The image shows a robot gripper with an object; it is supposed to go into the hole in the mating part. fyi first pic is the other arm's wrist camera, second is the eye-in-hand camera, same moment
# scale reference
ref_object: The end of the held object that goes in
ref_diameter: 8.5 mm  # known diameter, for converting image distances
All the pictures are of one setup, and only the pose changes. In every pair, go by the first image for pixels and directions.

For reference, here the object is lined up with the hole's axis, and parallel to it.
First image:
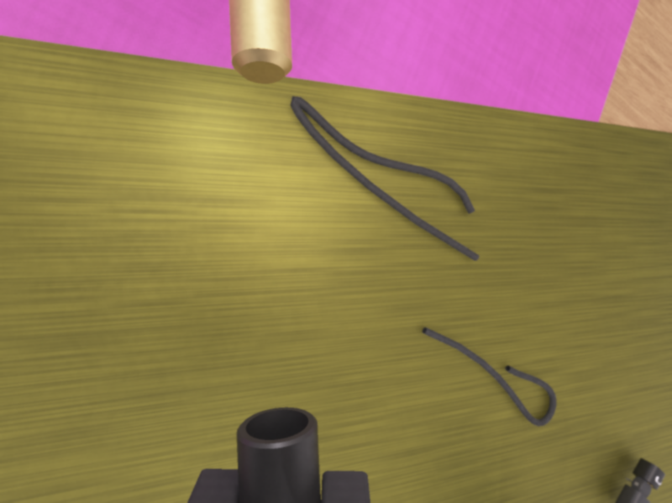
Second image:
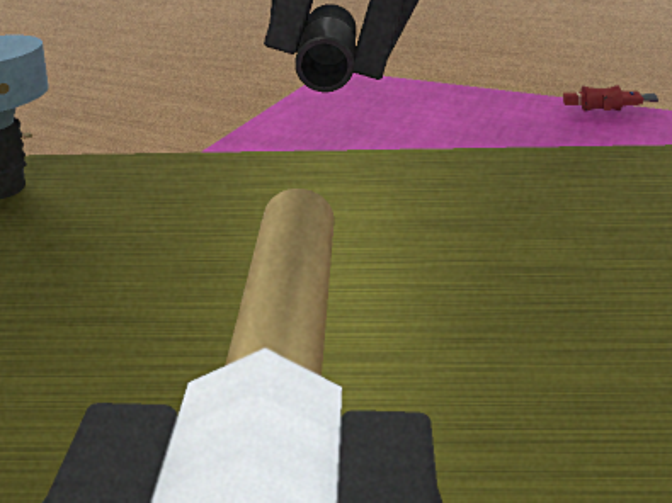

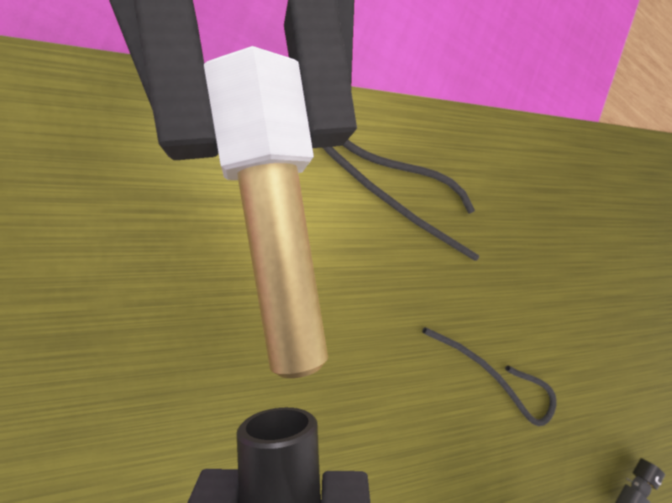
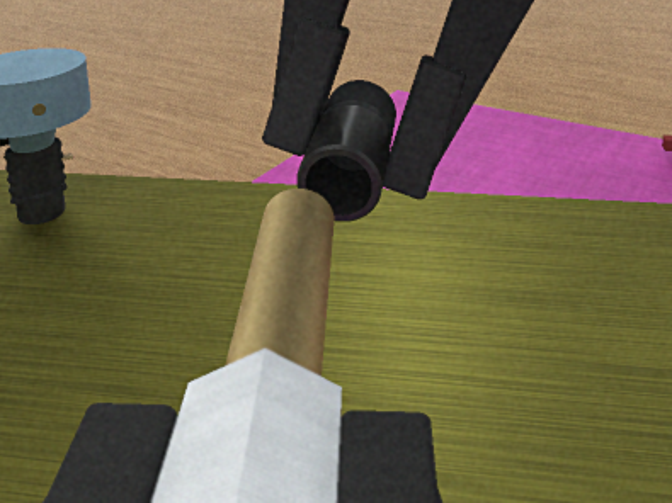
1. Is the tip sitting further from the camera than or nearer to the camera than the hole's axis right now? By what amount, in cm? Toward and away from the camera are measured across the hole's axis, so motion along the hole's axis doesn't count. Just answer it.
0.0 cm
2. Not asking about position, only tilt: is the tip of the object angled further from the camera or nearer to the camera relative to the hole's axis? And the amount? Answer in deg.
Further, 1 deg
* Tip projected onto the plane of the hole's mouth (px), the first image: (302, 419)
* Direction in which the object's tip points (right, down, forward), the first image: [0.16, 0.99, 0.03]
